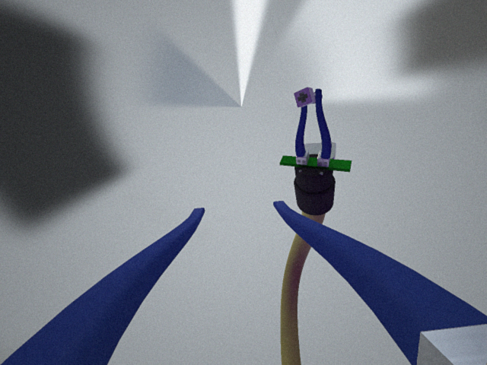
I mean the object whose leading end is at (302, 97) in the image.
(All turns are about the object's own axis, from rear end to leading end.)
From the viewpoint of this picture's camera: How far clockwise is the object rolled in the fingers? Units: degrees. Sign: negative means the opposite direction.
-18.4
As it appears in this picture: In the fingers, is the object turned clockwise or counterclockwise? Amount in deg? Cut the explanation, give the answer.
counterclockwise, 18.4°
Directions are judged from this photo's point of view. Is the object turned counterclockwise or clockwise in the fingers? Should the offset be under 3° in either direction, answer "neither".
counterclockwise
